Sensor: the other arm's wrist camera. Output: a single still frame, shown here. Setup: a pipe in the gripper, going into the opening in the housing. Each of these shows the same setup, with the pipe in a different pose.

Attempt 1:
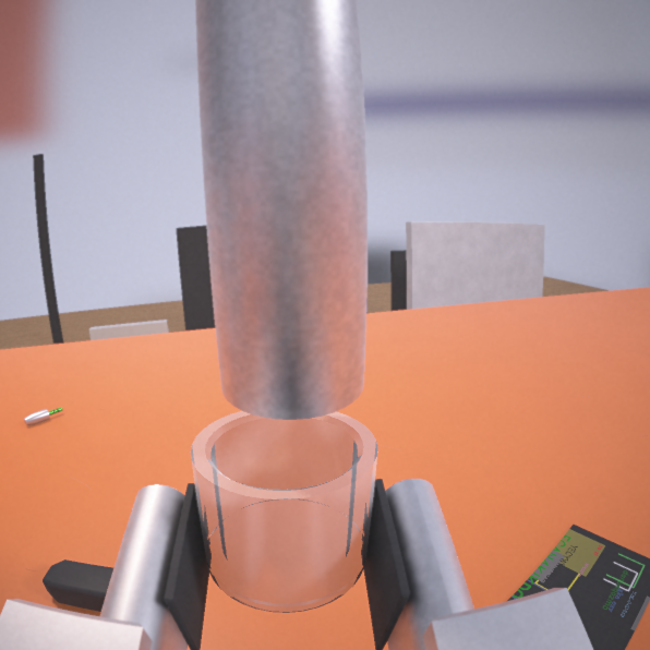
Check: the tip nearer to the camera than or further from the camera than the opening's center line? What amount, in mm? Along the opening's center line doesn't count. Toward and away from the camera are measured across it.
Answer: further, 3.0 mm
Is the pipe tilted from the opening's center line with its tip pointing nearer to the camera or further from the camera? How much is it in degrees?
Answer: further, 6 degrees
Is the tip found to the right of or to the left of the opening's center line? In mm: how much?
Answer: right, 1.5 mm
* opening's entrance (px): [284, 443]
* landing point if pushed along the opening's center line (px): [293, 434]

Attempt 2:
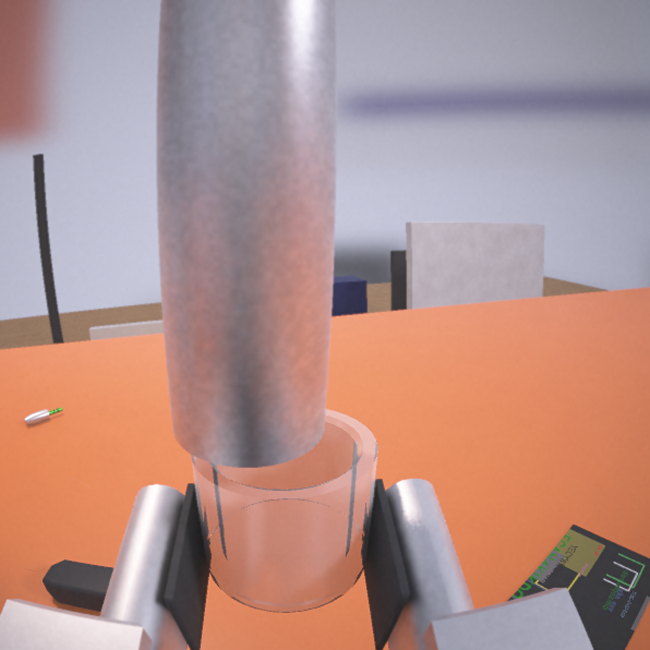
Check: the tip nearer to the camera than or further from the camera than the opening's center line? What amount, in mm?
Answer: nearer, 3.0 mm
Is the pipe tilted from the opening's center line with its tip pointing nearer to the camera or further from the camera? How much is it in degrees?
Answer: further, 4 degrees
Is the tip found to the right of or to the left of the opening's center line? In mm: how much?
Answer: left, 5.3 mm
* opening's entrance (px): [284, 443]
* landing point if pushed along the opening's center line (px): [250, 454]

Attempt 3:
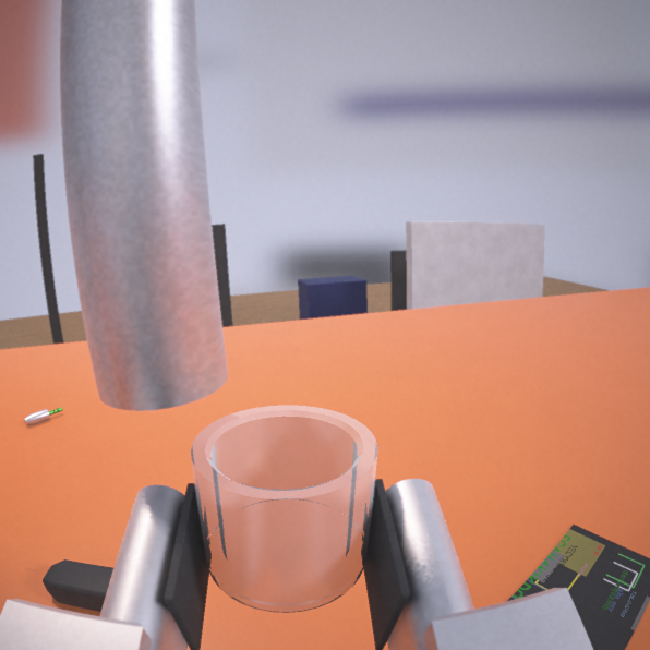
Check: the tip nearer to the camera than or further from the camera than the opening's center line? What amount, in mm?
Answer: further, 8.9 mm
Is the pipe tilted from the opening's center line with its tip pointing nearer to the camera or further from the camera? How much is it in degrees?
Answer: 0 degrees
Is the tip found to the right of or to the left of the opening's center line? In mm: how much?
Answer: left, 19.1 mm
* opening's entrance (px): [284, 443]
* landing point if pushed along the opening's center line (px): [168, 427]

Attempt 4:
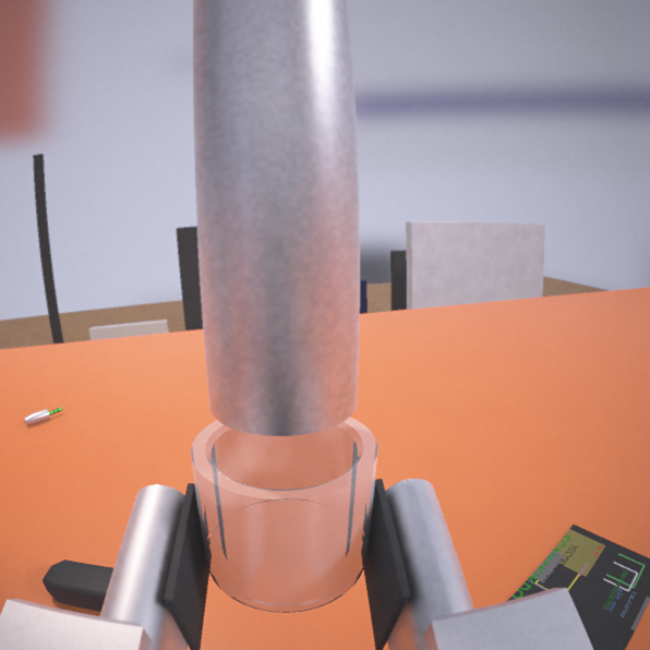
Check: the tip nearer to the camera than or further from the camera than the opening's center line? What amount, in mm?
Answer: 0.0 mm
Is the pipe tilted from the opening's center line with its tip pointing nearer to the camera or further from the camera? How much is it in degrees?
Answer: 0 degrees
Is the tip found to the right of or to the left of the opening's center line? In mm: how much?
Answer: 0.0 mm
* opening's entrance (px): [284, 443]
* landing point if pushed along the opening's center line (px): [284, 443]

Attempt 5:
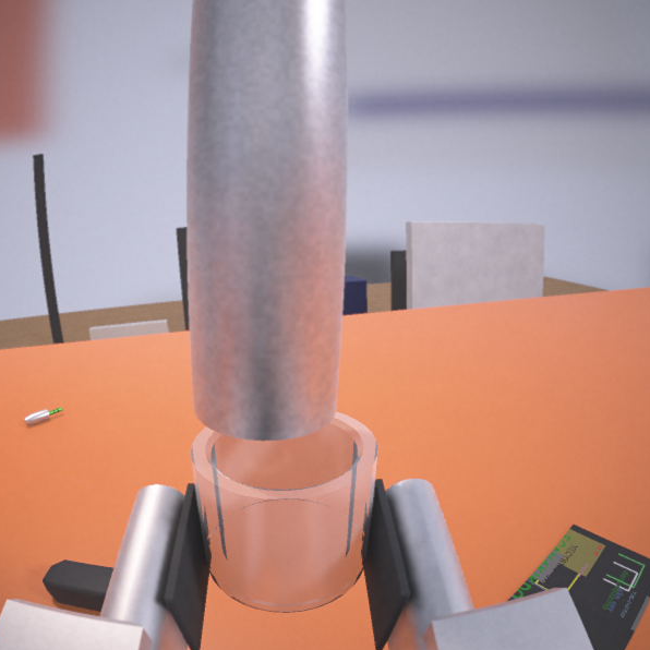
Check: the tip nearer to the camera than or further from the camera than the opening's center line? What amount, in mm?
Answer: further, 1.7 mm
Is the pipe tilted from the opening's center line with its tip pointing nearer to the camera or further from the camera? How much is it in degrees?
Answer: further, 1 degree
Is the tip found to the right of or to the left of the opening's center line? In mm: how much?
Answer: left, 2.9 mm
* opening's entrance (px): [284, 443]
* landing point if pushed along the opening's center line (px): [266, 438]

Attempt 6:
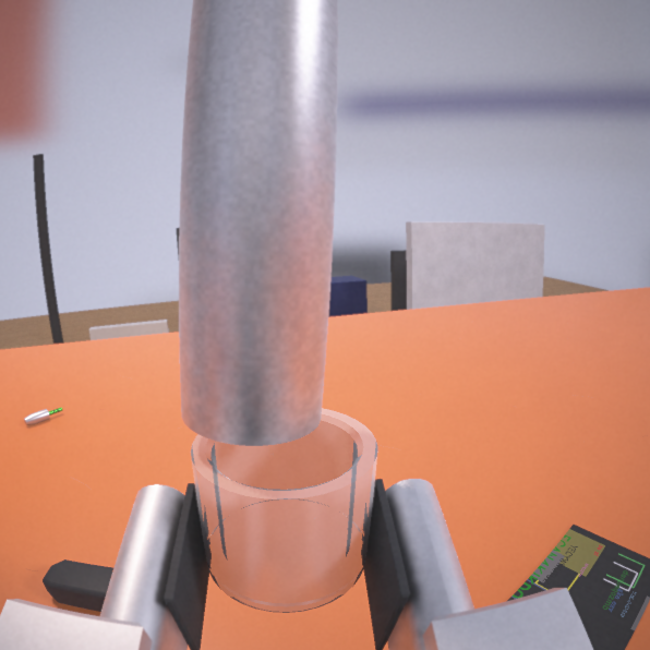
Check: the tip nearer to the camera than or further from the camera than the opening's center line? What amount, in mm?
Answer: further, 2.6 mm
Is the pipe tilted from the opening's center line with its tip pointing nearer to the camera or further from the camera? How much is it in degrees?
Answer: nearer, 1 degree
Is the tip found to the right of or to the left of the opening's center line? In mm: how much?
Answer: left, 5.1 mm
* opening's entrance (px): [284, 443]
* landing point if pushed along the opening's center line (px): [252, 437]

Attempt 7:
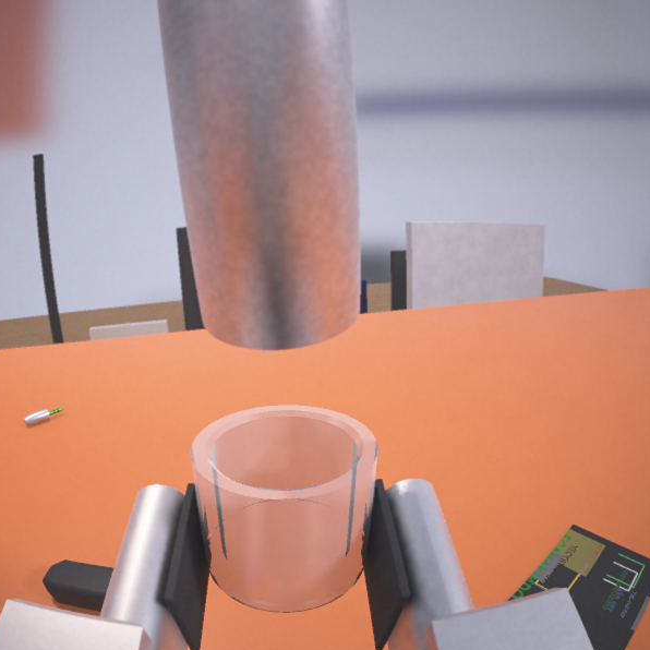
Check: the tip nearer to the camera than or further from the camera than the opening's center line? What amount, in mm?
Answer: nearer, 0.3 mm
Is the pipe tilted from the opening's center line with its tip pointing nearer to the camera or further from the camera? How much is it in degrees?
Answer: further, 15 degrees
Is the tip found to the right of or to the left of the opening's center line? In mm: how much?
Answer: 0.0 mm
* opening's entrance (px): [284, 443]
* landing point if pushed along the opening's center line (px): [284, 444]

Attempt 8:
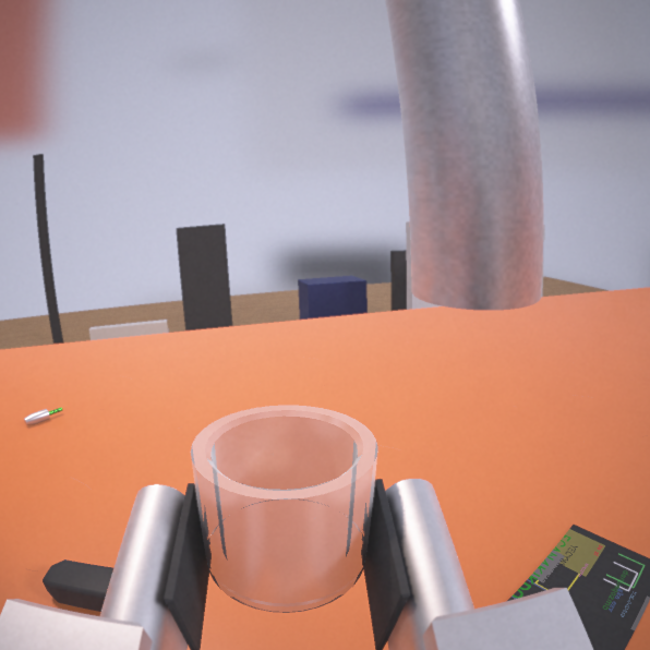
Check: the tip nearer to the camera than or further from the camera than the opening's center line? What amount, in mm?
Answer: further, 13.8 mm
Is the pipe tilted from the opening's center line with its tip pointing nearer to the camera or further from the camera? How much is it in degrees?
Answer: further, 5 degrees
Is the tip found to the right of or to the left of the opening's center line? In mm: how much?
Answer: right, 30.4 mm
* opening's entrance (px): [284, 443]
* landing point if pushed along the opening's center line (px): [463, 417]
